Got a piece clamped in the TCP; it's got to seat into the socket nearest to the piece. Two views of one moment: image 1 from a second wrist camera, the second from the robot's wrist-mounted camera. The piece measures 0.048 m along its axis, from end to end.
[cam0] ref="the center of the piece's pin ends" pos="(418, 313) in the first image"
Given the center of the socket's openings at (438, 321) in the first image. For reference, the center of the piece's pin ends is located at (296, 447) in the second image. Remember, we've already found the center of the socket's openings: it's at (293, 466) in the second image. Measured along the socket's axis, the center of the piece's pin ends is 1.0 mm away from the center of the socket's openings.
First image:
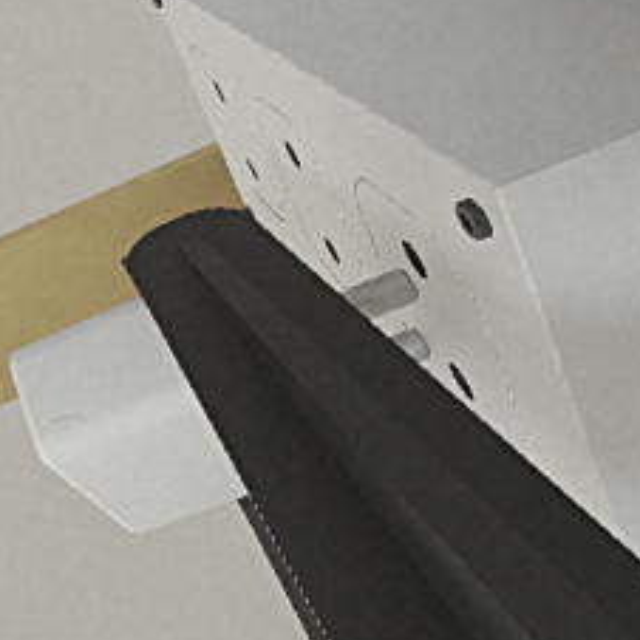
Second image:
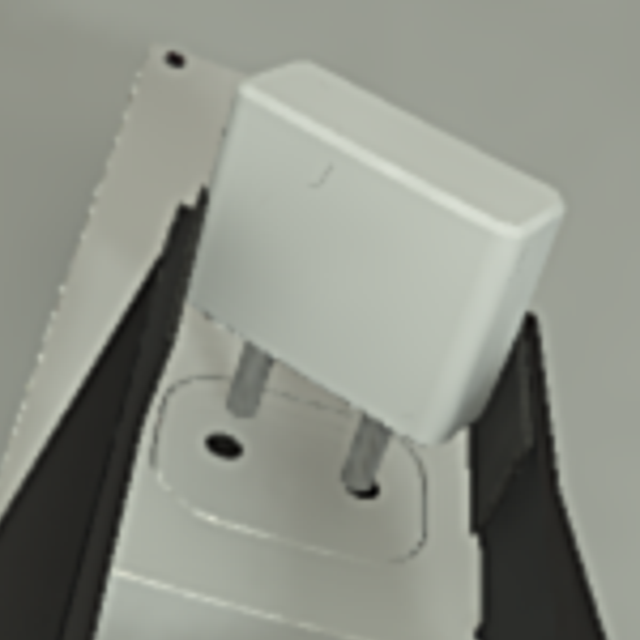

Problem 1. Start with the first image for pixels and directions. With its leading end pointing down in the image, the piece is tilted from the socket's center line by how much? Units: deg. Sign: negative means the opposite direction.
-0.8

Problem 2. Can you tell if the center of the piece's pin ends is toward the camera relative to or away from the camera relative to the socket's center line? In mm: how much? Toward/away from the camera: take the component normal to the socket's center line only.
2.4 mm away

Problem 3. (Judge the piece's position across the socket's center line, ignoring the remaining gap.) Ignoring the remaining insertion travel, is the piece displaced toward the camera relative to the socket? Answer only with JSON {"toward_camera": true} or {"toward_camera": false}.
{"toward_camera": false}

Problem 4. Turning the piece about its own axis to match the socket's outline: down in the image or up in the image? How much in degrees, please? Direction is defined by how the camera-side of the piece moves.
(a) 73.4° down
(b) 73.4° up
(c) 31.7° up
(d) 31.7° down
c

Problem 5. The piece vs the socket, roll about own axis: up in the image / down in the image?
down

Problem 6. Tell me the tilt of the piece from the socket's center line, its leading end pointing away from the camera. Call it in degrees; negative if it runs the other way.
-4.6

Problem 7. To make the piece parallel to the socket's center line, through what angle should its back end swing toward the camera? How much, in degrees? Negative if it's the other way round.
4.6

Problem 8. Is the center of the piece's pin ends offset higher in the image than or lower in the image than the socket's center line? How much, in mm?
1.7 mm higher

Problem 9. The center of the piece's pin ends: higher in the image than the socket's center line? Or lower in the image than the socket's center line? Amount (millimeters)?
1.7 mm higher

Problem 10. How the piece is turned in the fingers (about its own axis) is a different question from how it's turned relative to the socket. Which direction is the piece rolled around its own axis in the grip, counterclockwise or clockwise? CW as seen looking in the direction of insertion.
clockwise
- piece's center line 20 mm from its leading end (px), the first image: (265, 374)
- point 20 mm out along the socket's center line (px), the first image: (280, 380)
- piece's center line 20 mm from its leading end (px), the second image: (337, 328)
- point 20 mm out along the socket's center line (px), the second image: (343, 355)
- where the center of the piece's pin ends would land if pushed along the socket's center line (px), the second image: (294, 452)
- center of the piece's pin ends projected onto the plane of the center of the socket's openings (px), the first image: (426, 310)

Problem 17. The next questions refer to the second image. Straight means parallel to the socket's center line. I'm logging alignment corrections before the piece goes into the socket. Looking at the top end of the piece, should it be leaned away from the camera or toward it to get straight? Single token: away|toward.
toward

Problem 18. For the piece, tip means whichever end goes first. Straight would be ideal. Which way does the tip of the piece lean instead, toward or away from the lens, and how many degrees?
Toward the lens, 2.5°
